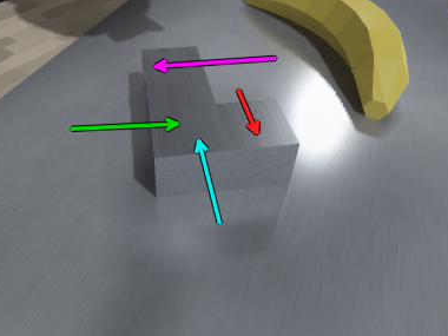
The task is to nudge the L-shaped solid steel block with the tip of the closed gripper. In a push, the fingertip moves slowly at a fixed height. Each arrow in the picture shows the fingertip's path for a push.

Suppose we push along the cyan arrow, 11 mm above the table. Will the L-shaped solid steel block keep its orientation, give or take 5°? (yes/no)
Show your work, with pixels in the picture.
The push goes from [219, 222] to [198, 141].
In the picture, it goes mostly up.
The center of mass is at [196, 118].
The push's line passes through the center of mass.
Pushing up, through the center of mass, slides it with almost no turn.
Answer: yes
